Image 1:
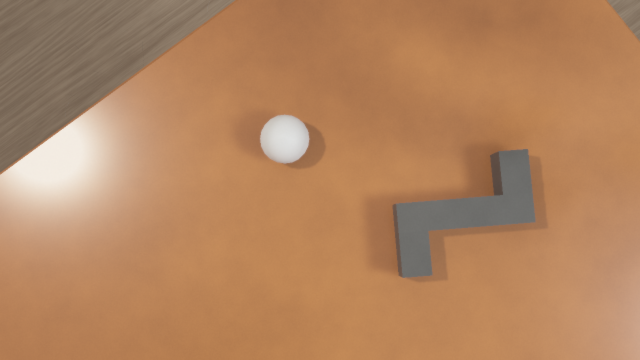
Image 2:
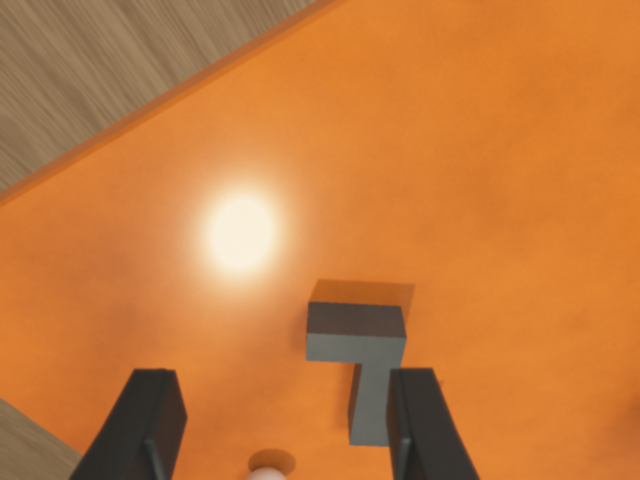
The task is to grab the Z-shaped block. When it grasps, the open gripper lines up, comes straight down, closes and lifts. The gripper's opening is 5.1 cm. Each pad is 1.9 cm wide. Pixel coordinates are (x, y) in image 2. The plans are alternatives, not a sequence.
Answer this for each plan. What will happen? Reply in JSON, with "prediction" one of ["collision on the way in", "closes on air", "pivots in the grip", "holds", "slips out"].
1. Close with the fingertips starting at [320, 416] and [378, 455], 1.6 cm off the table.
{"prediction": "slips out"}
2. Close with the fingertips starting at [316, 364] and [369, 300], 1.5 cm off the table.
{"prediction": "holds"}
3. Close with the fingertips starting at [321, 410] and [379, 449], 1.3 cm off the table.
{"prediction": "slips out"}
